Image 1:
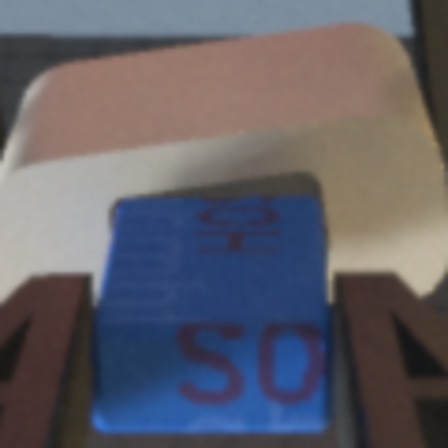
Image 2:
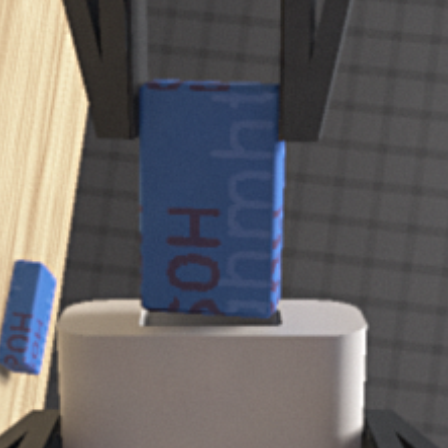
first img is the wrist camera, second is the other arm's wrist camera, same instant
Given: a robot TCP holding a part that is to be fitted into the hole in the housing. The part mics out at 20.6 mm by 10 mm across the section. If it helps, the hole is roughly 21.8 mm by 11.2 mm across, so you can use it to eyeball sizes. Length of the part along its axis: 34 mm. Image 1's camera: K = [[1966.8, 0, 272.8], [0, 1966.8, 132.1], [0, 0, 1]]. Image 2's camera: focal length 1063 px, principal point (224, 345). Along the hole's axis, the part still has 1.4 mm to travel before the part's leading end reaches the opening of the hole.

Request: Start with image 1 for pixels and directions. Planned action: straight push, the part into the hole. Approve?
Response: Not yet. Turn the part 8° anticlockwise, as seen from its rear end. Then guide it straight in.
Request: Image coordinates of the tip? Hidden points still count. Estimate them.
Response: (220, 240)
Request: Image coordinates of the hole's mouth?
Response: (220, 235)
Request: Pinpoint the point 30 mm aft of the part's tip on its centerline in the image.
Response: (213, 363)
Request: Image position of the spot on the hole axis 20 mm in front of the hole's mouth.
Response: (219, 311)
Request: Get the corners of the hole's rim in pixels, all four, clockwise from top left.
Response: (104, 199), (318, 168), (334, 271), (123, 301)
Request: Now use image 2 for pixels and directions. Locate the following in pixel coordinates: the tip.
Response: (210, 308)
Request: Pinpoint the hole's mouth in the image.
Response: (211, 316)
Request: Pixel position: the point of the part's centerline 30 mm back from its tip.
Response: (213, 109)
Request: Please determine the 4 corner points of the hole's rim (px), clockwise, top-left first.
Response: (143, 307), (279, 307), (283, 326), (137, 326)
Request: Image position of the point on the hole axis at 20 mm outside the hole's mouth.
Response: (210, 187)
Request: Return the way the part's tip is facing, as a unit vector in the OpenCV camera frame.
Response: [-0.02, 0.96, 0.29]
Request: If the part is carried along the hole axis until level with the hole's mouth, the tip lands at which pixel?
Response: (210, 316)
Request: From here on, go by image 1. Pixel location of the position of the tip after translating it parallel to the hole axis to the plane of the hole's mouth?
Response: (220, 236)
